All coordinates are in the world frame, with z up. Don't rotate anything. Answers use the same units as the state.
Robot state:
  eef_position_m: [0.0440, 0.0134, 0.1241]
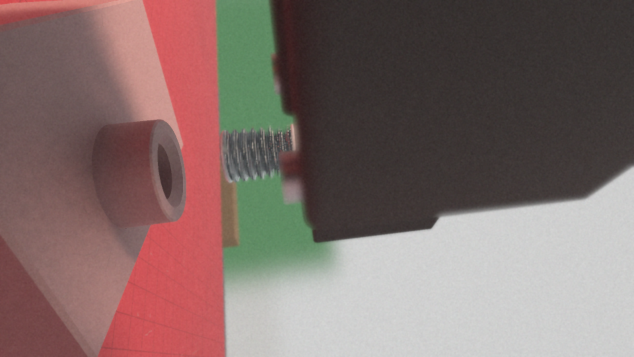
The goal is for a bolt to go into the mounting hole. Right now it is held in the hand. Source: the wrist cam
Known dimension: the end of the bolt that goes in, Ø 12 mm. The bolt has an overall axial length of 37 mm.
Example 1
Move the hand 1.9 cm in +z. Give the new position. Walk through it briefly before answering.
Now at [0.0440, 0.0134, 0.1241]
Move by [0.0000, 0.0000, 0.0190]
x: 0.0440 + 0.0000 = 0.0440
y: 0.0134 + 0.0000 = 0.0134
z: 0.1241 + 0.0190 = 0.1431
Final answer: [0.0440, 0.0134, 0.1431]
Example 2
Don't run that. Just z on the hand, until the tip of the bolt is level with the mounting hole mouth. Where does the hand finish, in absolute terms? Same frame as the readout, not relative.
[0.0440, 0.0134, 0.1114]
